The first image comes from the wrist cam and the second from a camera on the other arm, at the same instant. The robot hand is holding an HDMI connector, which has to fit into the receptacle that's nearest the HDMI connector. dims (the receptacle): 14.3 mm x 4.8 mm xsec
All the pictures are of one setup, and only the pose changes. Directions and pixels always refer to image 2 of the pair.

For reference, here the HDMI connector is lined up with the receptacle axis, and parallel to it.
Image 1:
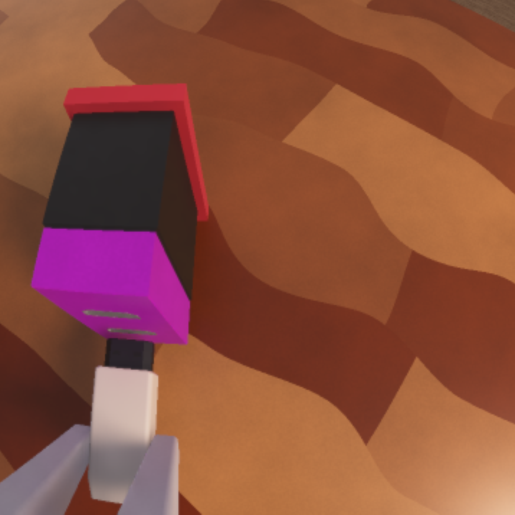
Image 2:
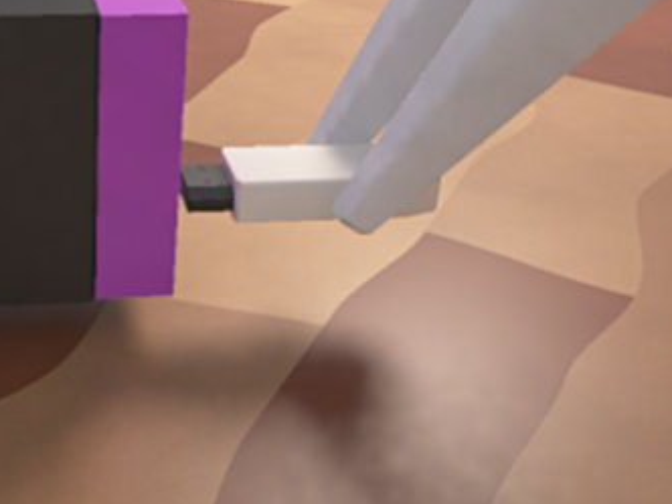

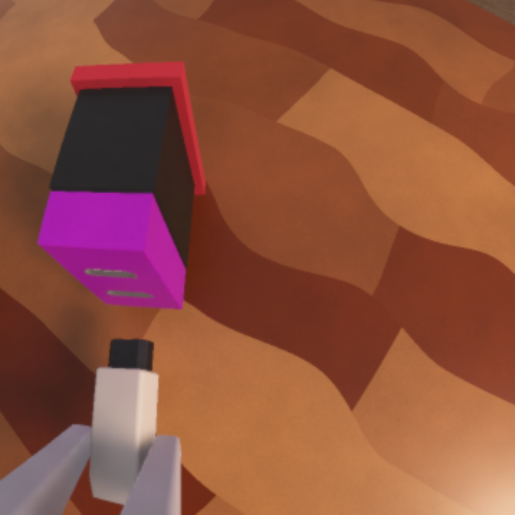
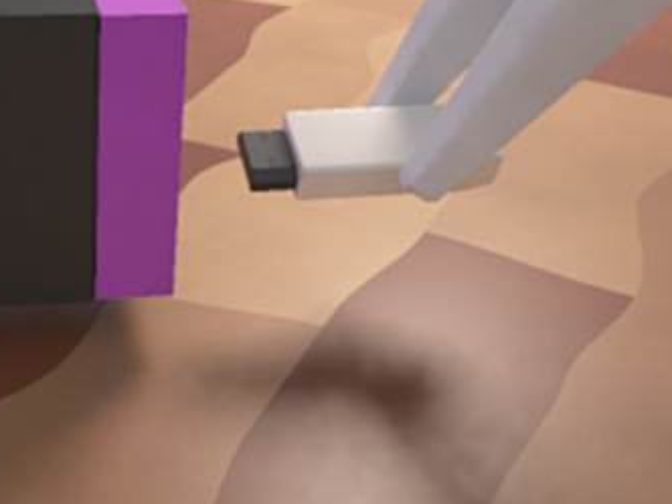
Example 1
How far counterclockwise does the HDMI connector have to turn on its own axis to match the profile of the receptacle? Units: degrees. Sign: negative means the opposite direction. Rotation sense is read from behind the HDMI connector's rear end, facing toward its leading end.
-21
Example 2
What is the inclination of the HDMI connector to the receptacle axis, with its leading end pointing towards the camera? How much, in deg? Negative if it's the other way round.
0
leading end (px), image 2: (244, 158)
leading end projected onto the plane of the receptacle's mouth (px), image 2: (165, 160)

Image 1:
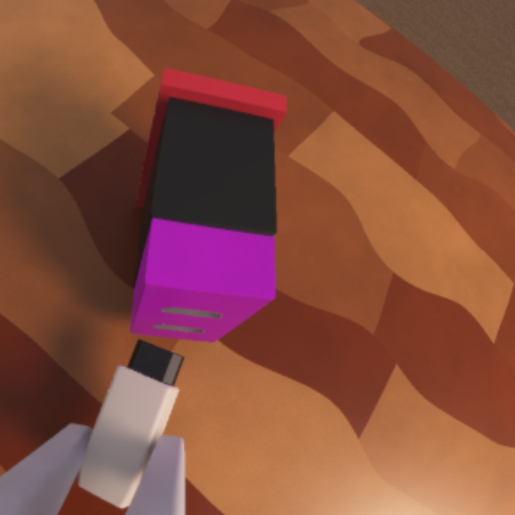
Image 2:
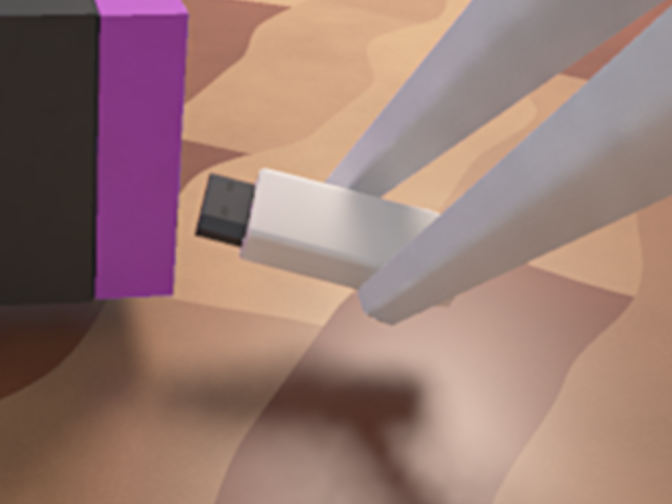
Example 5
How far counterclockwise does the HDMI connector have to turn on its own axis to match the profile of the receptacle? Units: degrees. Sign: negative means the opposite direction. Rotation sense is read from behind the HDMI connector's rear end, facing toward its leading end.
-25
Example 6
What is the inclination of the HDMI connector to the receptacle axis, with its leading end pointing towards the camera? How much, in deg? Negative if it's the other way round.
-10
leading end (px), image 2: (202, 200)
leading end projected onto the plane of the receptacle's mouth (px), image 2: (170, 201)

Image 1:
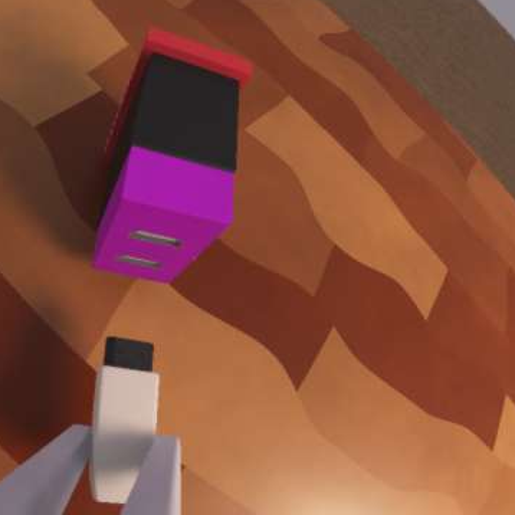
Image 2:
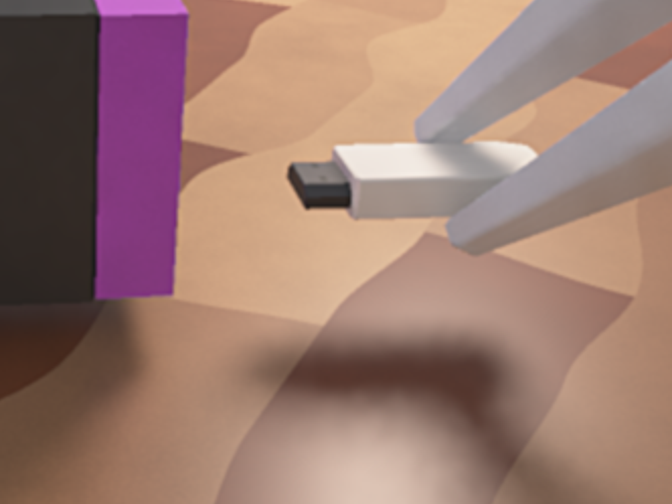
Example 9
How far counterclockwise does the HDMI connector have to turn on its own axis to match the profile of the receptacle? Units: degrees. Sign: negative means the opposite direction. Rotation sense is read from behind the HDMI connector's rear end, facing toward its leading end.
0
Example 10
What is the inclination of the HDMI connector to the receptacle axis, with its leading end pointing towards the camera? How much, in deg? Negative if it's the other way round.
0
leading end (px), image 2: (295, 183)
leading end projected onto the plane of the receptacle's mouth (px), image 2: (167, 187)

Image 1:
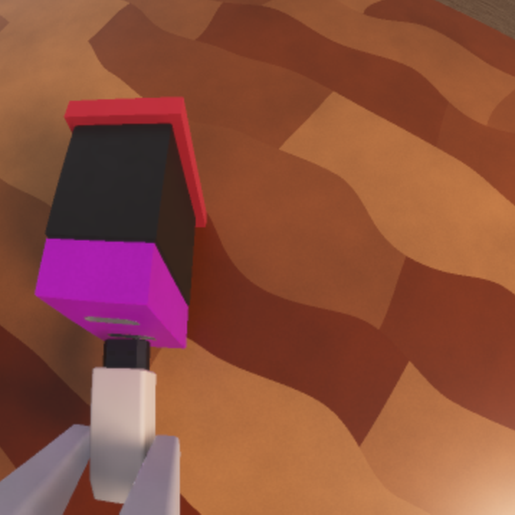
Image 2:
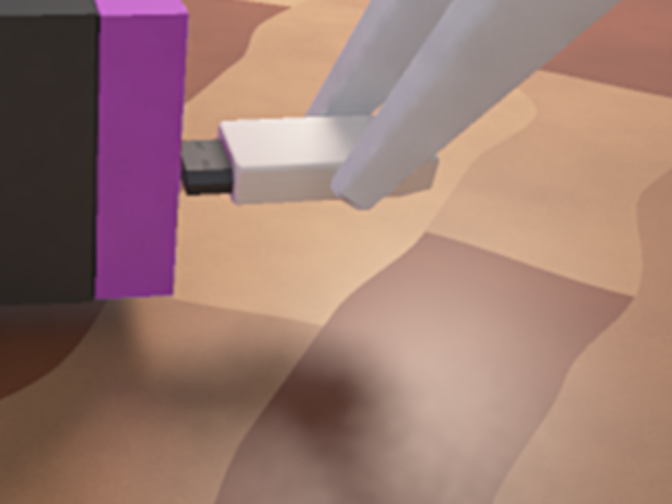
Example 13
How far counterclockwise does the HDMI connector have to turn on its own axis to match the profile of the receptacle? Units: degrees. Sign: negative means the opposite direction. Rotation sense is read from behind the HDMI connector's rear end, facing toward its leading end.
-11
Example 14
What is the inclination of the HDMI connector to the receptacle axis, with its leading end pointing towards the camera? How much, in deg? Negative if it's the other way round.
2
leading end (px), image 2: (179, 165)
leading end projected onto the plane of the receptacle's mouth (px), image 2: (168, 165)
